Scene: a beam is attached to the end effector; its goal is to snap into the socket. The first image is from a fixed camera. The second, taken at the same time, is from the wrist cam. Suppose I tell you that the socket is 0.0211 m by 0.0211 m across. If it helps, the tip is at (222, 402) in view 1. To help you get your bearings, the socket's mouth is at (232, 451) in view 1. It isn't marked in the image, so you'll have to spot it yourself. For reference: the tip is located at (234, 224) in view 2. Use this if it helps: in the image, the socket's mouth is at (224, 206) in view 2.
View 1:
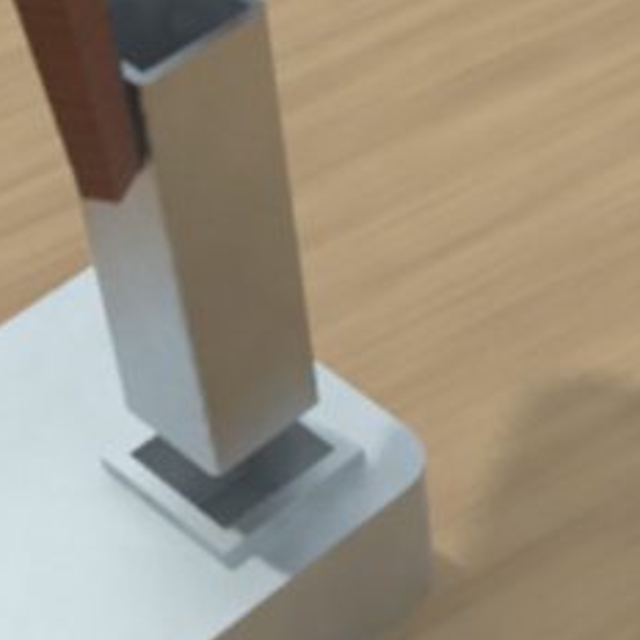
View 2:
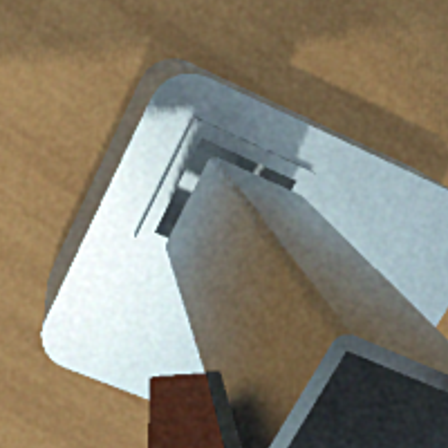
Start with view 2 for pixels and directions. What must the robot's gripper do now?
It's lined up and straight, so guide it straight in.

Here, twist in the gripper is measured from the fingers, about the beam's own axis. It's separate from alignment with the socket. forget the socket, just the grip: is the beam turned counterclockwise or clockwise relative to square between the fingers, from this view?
clockwise

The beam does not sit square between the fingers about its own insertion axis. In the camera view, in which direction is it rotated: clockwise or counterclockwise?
Clockwise
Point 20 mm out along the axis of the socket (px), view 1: (214, 353)
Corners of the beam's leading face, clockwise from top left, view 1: (121, 405), (228, 330), (323, 400), (216, 479)
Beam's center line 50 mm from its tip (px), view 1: (172, 124)
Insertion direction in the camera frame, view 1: [0.00, 0.62, 0.79]
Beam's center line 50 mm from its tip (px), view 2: (319, 360)
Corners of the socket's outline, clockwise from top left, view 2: (201, 137), (296, 181), (246, 272), (154, 232)
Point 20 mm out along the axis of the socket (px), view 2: (246, 242)
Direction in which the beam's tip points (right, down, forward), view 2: [-0.04, -0.30, 0.95]
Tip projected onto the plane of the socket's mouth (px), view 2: (224, 207)
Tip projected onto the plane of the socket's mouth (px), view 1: (231, 450)
